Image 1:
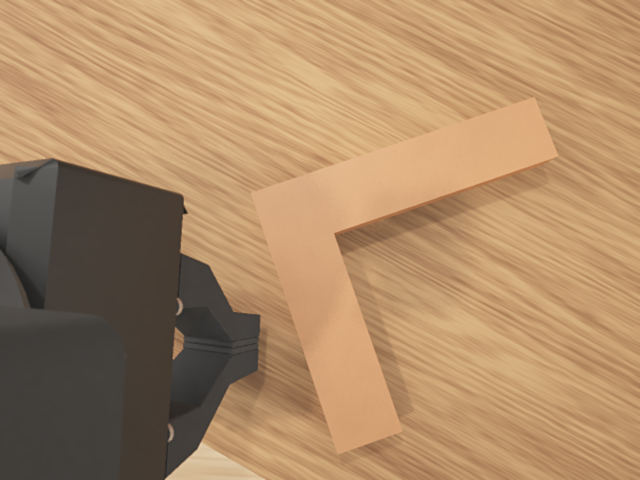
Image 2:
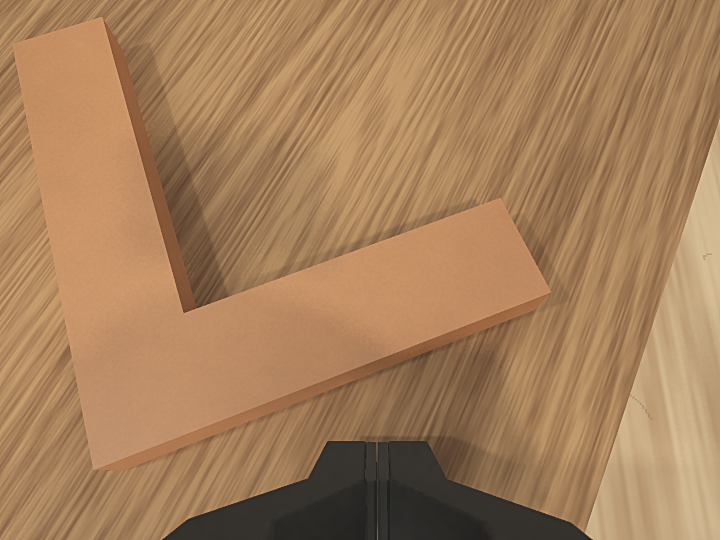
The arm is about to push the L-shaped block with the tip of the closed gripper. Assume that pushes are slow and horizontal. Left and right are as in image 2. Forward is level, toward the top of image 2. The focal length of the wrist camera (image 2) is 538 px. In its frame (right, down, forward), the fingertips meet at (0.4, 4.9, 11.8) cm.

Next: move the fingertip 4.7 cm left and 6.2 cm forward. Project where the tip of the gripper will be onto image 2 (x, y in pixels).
(195, 236)

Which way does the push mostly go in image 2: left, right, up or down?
up

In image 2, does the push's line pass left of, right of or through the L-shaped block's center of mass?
Through it

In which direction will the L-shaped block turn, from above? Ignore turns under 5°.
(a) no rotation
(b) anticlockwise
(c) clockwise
a
